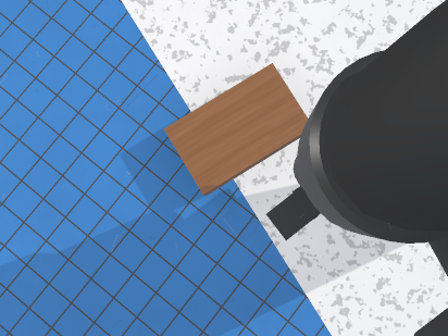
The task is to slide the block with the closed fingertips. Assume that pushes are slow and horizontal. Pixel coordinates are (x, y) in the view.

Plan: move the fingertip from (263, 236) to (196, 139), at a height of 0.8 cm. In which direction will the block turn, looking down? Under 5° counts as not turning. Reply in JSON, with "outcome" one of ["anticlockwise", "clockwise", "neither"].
{"outcome": "clockwise"}
